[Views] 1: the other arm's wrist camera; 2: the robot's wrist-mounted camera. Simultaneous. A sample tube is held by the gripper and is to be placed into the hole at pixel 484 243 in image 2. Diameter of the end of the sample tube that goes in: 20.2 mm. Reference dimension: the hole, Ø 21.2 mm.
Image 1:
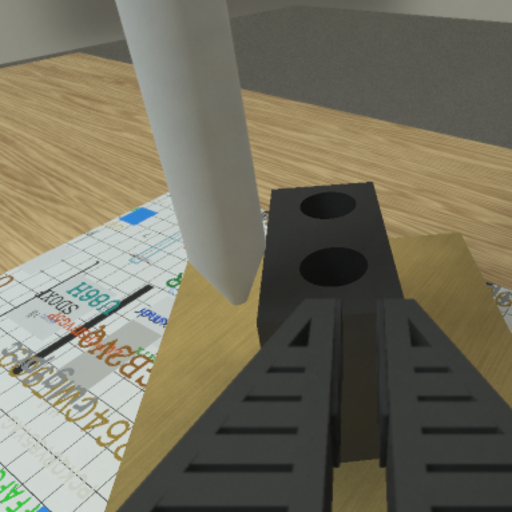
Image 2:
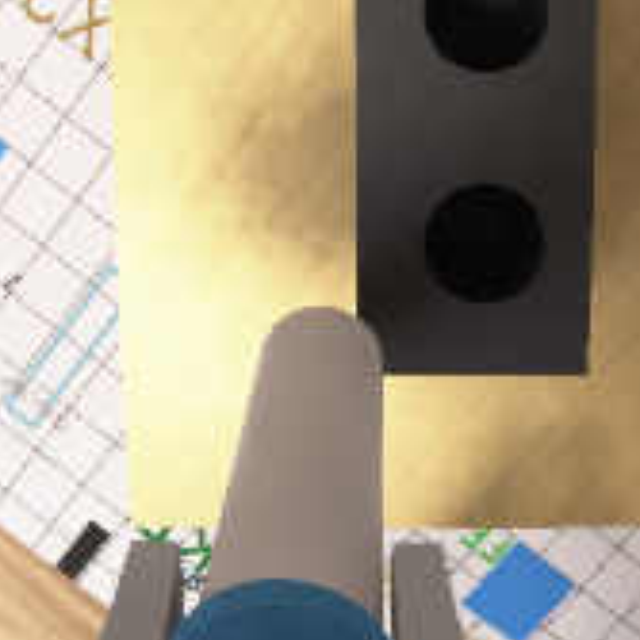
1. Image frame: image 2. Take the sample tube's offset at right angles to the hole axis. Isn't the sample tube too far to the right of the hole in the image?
No
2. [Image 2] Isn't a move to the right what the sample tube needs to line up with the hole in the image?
Yes
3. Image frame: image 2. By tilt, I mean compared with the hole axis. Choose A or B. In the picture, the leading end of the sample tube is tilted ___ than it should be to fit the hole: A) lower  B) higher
B
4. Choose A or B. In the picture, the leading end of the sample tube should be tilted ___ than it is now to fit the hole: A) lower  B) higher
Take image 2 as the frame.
A
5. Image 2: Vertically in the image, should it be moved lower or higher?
Higher
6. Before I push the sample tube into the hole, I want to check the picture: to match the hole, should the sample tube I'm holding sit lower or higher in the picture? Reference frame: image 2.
higher
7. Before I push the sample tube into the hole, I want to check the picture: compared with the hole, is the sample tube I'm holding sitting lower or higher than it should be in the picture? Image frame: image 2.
lower
